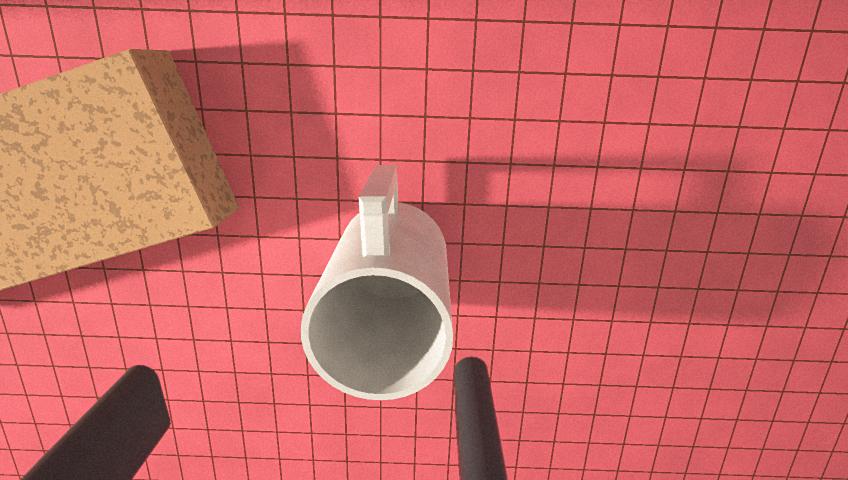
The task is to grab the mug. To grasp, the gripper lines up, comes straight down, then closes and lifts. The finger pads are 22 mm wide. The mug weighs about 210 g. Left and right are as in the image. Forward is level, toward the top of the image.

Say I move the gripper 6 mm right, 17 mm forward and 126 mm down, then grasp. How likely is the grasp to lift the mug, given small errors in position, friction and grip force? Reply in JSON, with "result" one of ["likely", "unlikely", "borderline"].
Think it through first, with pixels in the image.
Open fingertips: (300, 205) and (455, 200)
Their height above the table: 60 mm
Way in: clear.
The fingers overlap it by 30 mm from their tips.
Width at the pads: 11 mm
Once gripped, the pads press on it head-on.
Weight: about 210 g
Center of mass: (387, 272), 48 mm horizontally from the middle of where it's gripped
The pads can hold that.
Answer: {"result": "likely"}
